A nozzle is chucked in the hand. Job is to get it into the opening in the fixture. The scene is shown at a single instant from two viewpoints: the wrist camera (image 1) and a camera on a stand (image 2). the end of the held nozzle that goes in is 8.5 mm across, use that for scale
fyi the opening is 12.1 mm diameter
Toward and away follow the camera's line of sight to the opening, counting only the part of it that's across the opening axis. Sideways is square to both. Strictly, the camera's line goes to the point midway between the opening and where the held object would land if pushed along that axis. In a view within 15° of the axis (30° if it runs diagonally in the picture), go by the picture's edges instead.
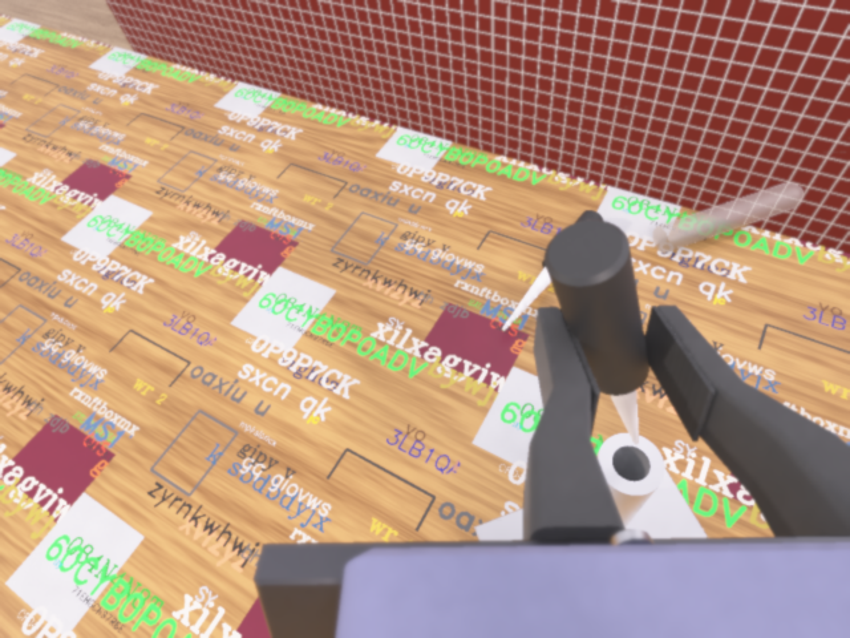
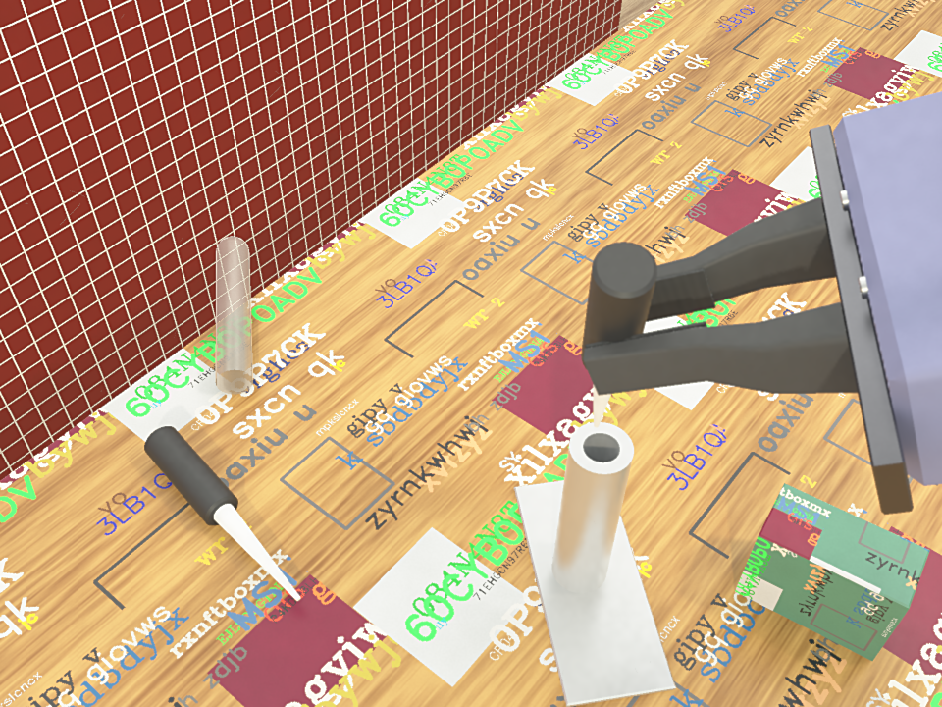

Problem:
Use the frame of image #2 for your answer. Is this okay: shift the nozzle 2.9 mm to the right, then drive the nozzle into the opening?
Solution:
Not yet. Swing the nozzle's rear end 17° further from the camera, pivoting on its tip. Then make that move, and guide it straight in.
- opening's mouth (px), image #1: (631, 463)
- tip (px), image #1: (636, 441)
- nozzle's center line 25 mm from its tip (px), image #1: (627, 410)
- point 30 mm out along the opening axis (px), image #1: (652, 427)
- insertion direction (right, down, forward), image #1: [0.11, 0.56, 0.82]
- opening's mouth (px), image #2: (601, 447)
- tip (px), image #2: (596, 425)
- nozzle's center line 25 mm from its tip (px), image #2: (602, 393)
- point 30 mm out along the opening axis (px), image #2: (612, 387)
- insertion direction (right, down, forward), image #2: [-0.01, 0.67, 0.74]
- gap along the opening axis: 11.3 mm
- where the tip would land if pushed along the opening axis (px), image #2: (592, 446)
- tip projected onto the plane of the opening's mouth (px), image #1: (628, 454)

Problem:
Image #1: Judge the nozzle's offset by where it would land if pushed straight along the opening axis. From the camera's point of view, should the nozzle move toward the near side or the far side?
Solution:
Toward the near side.

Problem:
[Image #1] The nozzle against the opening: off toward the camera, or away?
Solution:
away
